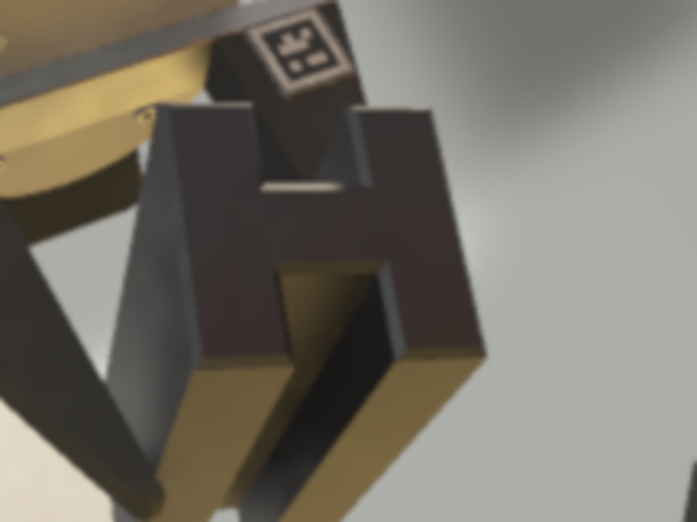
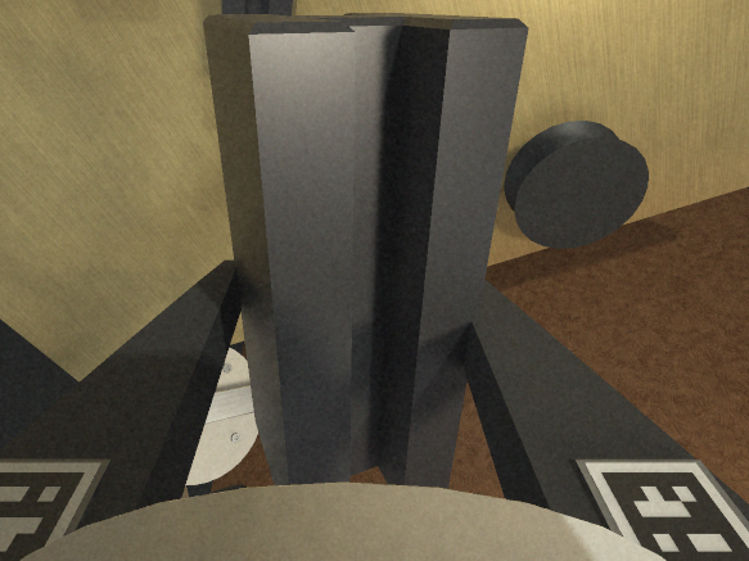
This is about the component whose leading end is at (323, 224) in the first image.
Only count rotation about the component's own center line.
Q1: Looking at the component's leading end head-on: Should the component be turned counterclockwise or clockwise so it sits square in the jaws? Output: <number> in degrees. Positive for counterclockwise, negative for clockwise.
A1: 22
